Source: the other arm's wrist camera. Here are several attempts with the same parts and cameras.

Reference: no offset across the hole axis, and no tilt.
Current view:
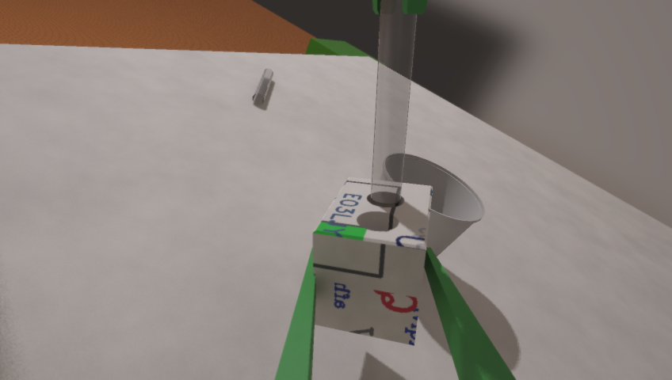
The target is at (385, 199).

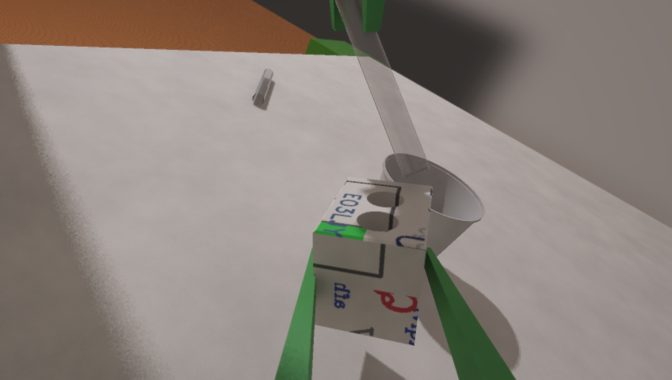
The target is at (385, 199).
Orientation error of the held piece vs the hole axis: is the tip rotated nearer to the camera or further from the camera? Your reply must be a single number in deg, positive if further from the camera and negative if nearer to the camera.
-23

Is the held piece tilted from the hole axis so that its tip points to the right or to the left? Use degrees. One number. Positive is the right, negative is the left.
+26
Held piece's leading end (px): (416, 173)
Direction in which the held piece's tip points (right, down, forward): [0.35, 0.93, -0.06]

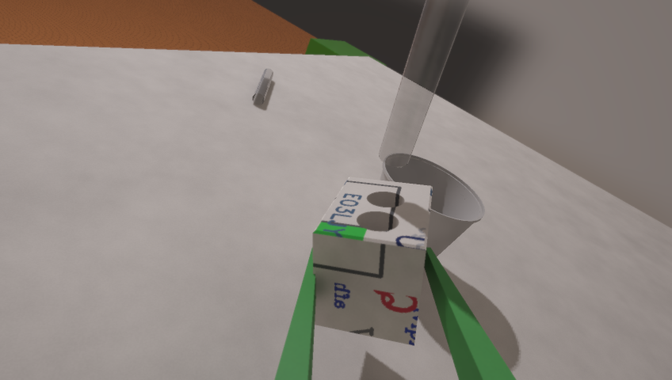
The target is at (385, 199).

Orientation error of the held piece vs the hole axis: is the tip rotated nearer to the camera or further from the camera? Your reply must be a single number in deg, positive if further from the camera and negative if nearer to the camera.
+14

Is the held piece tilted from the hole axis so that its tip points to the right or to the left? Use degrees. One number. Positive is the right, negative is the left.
-12
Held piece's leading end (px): (393, 159)
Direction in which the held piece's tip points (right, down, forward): [-0.18, 0.76, 0.63]

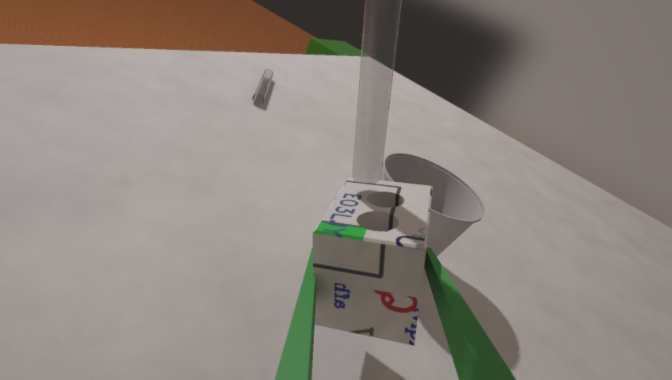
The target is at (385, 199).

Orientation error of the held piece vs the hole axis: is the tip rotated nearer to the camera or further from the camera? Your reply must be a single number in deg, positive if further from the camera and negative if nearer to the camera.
+3

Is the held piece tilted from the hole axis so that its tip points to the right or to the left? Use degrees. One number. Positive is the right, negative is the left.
-3
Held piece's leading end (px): (366, 178)
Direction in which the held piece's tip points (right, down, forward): [-0.05, 0.89, 0.46]

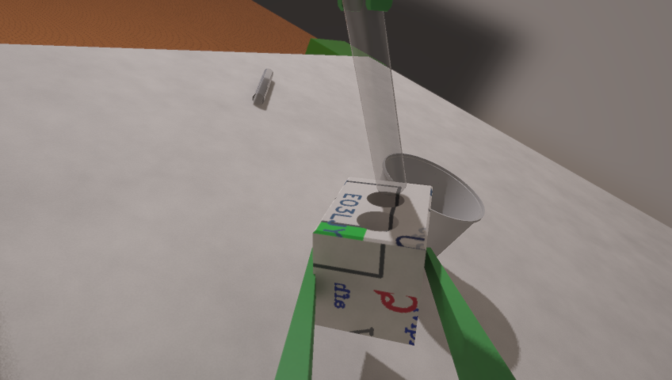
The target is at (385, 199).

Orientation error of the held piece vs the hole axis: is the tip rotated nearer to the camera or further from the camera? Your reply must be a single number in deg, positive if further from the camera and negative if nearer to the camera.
+12

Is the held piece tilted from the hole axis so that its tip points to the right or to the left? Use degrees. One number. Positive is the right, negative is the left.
+11
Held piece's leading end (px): (391, 187)
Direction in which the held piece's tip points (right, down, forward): [0.21, 0.82, 0.54]

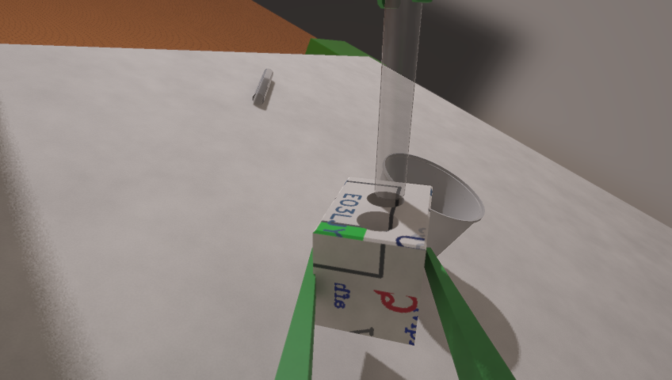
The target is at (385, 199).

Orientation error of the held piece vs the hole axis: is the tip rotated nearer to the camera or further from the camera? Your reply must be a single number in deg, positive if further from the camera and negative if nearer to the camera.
0

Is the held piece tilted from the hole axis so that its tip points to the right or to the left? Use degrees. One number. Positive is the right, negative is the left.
0
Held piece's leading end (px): (389, 194)
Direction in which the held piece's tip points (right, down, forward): [-0.01, 0.92, 0.40]

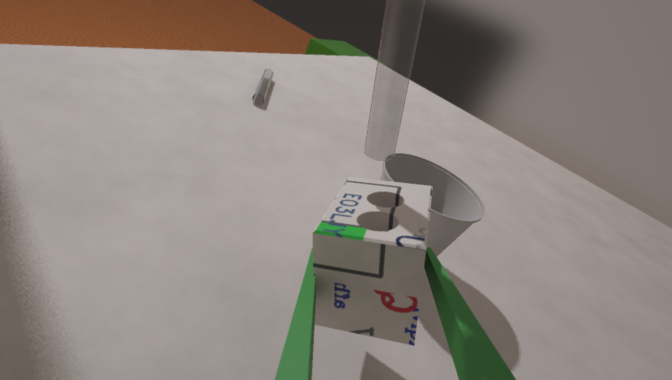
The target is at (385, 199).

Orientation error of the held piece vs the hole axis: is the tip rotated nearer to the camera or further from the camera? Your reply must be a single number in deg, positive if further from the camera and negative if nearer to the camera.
+7

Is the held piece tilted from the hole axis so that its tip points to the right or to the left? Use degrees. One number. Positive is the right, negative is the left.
-6
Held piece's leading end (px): (378, 154)
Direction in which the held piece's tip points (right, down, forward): [-0.10, 0.85, 0.51]

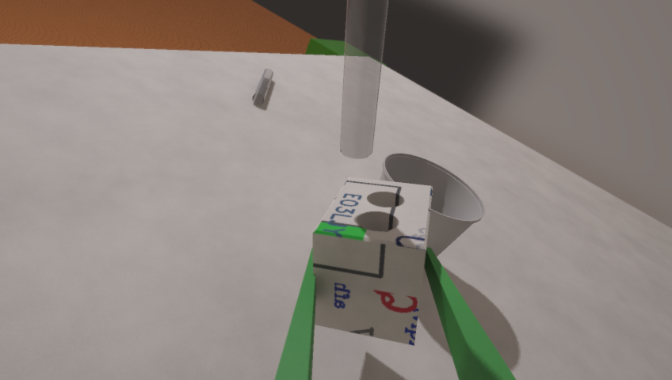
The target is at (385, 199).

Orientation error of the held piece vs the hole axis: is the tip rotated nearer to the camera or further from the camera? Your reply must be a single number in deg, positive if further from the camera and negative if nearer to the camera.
+10

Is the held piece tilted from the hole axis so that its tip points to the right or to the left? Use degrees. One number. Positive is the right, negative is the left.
-3
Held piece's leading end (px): (356, 151)
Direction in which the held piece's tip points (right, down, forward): [-0.03, 0.82, 0.56]
